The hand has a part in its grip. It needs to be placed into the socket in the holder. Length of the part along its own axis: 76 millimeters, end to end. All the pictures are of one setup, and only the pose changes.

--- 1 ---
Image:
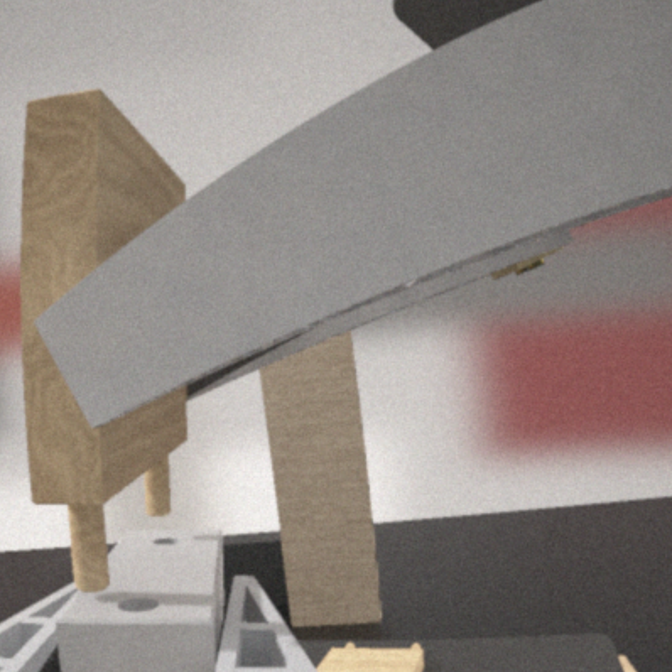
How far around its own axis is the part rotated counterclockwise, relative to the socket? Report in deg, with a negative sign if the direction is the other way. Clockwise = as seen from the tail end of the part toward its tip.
-7.7
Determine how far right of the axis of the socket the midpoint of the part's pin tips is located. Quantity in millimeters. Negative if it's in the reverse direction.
-4.4
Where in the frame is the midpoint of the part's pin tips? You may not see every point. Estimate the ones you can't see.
(131, 544)

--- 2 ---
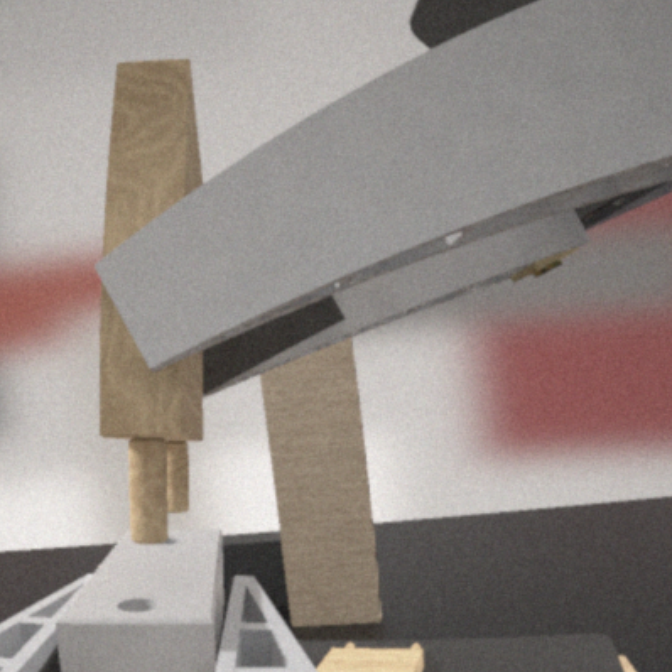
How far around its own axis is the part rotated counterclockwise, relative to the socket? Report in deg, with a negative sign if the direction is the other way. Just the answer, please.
0.0
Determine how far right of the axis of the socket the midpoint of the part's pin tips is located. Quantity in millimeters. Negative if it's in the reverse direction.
2.3
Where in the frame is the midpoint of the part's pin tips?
(165, 524)

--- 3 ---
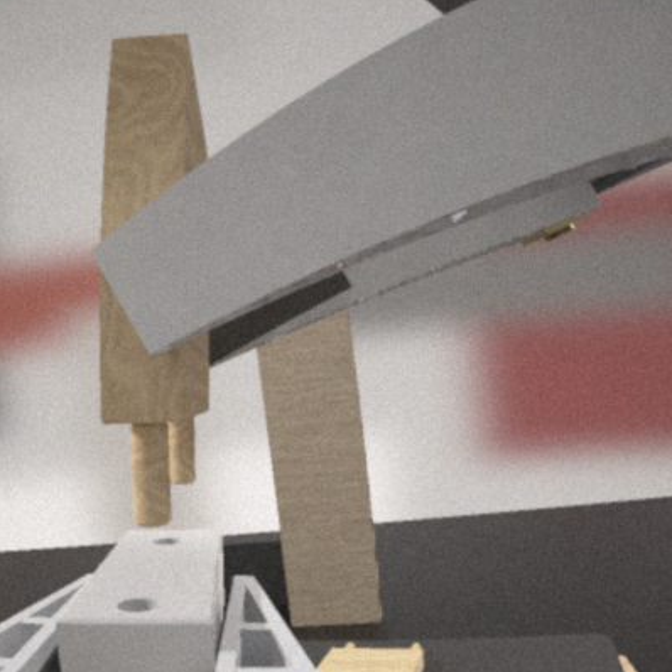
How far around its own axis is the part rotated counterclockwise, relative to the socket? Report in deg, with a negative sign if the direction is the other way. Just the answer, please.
-1.3
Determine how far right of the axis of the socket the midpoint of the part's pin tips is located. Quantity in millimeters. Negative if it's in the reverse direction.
3.5
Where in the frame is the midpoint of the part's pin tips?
(170, 499)

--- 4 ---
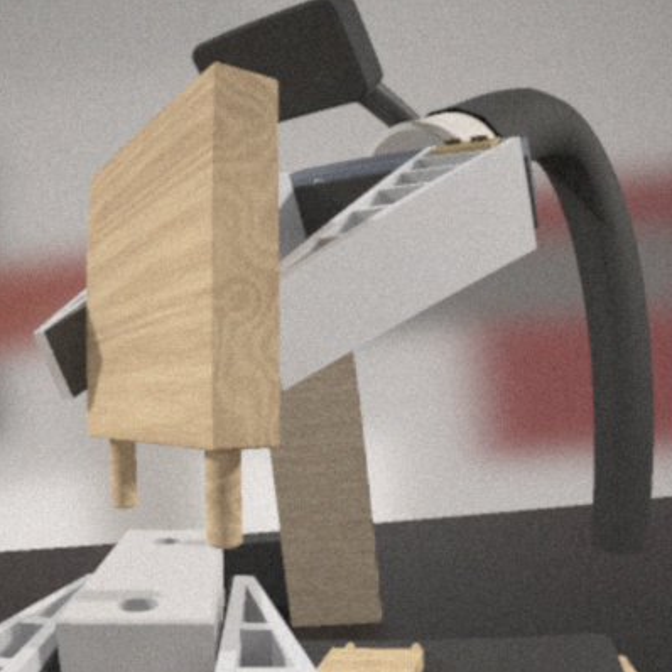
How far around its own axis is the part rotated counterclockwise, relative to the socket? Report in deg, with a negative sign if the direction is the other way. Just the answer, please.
30.9
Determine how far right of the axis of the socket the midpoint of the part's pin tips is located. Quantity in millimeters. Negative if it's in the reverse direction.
2.5
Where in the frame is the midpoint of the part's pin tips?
(166, 523)

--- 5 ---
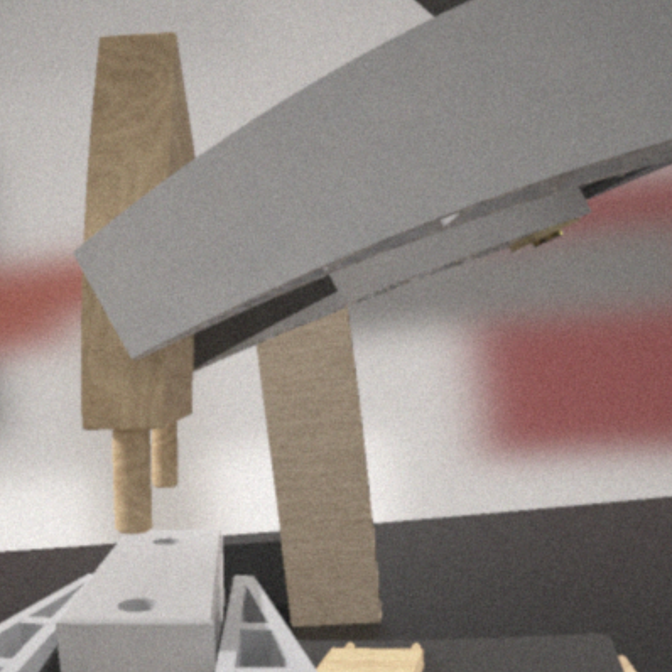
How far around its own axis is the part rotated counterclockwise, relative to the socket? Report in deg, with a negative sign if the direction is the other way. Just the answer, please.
0.0
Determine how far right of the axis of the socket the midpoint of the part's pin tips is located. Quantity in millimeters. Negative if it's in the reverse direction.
0.0
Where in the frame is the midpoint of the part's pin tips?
(152, 504)

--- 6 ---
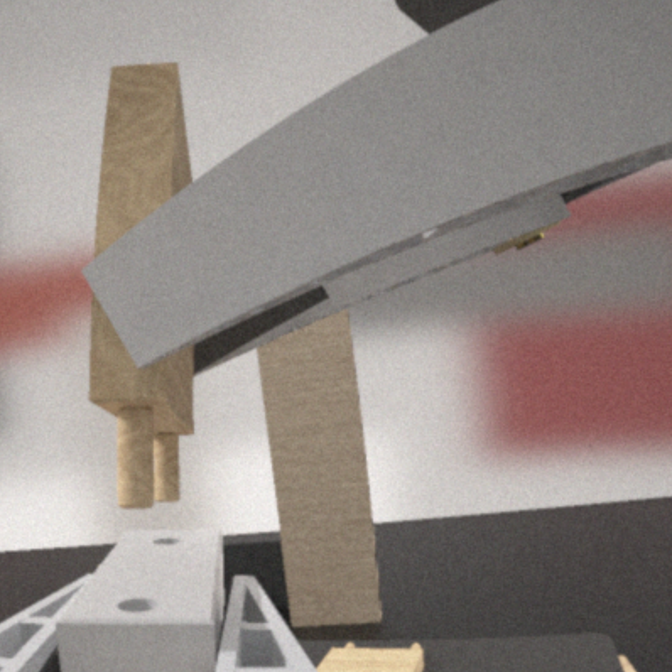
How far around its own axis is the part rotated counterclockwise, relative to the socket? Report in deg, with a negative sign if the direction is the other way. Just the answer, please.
0.0
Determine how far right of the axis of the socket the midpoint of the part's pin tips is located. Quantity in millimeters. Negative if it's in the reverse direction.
0.4
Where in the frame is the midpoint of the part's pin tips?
(154, 504)

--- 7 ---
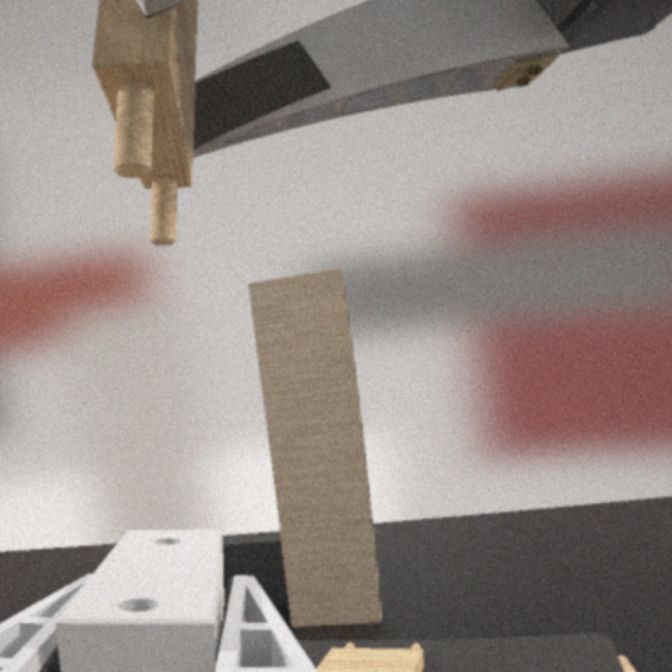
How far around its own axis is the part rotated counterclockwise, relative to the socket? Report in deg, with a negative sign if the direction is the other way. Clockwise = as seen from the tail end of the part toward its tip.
0.0
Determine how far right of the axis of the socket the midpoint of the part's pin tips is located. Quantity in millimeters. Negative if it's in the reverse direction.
0.0
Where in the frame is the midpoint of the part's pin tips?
(150, 214)

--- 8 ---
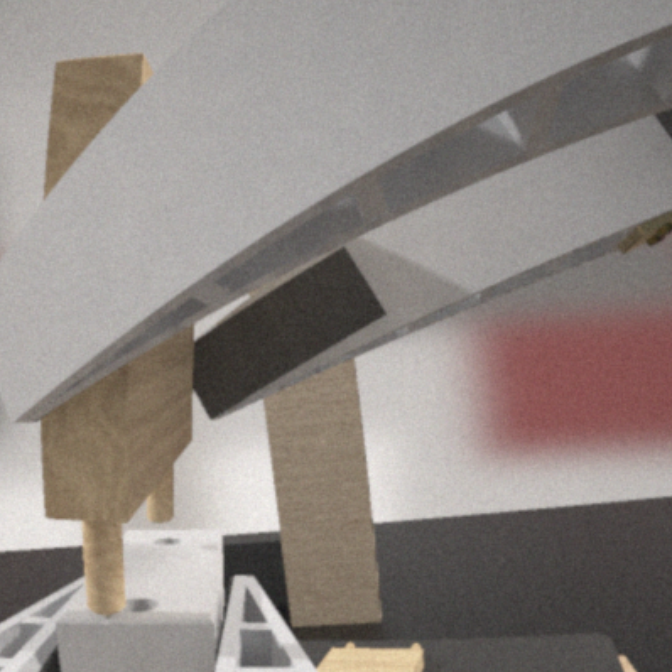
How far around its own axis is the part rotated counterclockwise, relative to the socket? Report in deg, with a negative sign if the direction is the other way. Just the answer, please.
-4.1
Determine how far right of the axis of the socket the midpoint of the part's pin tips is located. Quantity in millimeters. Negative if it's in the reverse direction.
-3.0
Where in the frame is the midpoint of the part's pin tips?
(138, 556)
